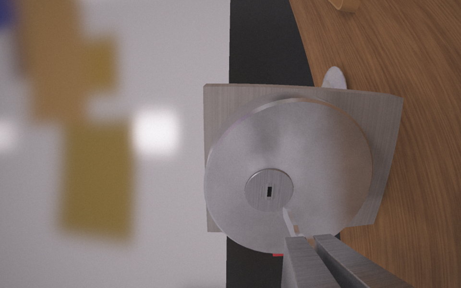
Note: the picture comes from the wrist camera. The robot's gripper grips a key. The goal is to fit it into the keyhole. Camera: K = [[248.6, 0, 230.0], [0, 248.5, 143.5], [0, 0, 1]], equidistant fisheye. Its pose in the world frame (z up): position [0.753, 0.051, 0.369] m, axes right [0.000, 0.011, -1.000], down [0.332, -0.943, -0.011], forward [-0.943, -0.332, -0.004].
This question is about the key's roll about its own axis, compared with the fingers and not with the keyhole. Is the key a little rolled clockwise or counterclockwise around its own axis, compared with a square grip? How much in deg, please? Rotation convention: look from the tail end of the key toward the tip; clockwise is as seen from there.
2° clockwise
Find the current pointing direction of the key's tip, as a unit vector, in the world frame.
[-1.00, 0.00, 0.06]
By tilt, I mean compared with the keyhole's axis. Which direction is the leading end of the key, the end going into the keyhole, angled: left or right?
left
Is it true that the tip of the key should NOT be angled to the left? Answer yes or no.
yes
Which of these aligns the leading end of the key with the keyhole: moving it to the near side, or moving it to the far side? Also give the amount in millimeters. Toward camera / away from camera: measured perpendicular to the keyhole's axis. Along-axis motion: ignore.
3.4 mm to the far side
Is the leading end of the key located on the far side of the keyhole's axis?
No
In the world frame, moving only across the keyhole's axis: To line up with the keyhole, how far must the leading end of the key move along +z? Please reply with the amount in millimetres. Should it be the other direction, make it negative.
4.2
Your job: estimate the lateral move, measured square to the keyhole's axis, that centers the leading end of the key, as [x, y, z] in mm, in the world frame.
[0.0, -5.2, 4.2]
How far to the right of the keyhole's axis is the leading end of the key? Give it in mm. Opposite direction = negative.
5.7
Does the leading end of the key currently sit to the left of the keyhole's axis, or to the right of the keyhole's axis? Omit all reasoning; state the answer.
Right
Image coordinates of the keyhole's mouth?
[269, 191]
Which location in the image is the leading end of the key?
[284, 208]
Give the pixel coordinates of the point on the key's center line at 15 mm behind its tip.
[292, 225]
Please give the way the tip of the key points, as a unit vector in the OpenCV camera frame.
[-0.06, -0.33, 0.94]
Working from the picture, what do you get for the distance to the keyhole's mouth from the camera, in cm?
16.1 cm
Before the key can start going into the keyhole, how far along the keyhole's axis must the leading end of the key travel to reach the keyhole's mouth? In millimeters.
27.3 mm
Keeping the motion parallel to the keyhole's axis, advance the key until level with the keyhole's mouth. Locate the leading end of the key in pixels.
[276, 184]
